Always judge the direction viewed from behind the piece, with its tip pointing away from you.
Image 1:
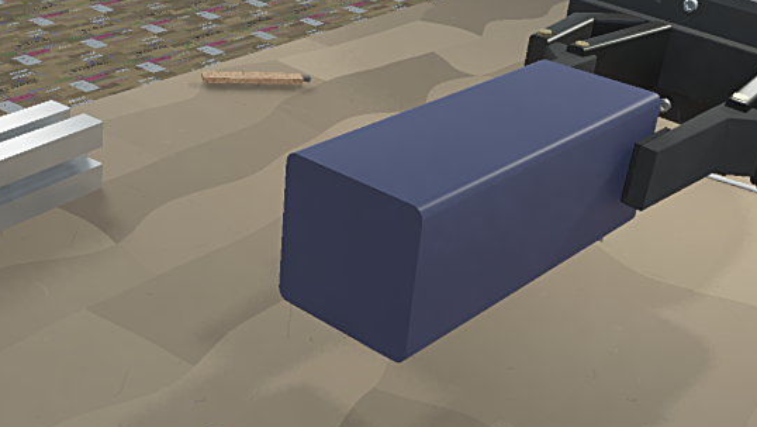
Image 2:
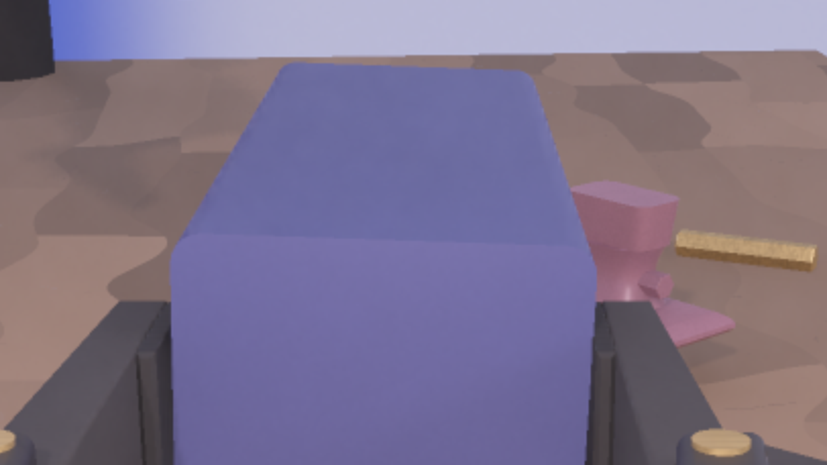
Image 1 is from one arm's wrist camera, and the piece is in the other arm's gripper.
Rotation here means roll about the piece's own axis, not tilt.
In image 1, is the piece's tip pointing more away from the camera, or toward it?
toward
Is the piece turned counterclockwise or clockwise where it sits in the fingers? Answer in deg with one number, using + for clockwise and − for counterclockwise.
2
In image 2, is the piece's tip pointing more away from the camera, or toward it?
away
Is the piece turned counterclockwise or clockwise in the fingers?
clockwise
